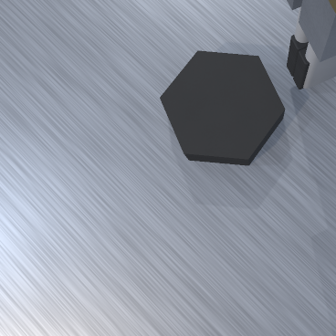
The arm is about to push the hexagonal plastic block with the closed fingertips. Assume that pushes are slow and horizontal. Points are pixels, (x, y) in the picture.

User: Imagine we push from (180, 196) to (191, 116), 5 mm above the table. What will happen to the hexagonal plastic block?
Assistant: It slides, and turns clockwise by about 30° (seen from above).
